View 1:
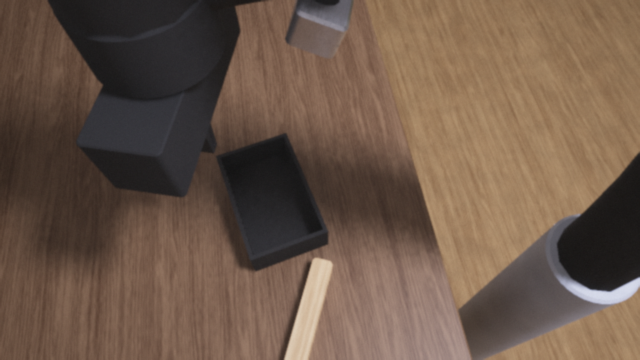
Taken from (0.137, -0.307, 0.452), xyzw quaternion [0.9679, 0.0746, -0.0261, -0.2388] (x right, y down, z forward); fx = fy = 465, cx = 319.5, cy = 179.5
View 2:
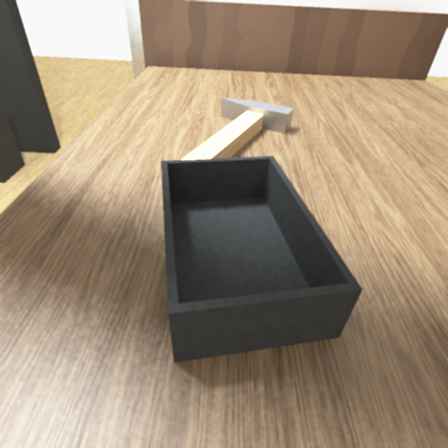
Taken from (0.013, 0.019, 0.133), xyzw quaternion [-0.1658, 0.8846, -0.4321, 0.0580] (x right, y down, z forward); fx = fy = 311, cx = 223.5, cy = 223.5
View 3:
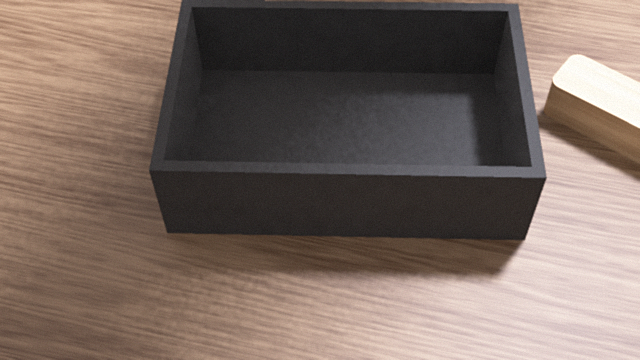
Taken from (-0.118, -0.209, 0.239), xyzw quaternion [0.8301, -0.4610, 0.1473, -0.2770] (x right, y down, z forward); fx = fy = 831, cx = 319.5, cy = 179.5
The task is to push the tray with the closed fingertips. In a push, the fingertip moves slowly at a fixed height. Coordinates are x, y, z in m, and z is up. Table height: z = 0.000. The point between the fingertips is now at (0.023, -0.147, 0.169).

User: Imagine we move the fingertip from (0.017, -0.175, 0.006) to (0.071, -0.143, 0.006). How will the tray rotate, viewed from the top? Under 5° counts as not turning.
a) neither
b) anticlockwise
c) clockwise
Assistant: b
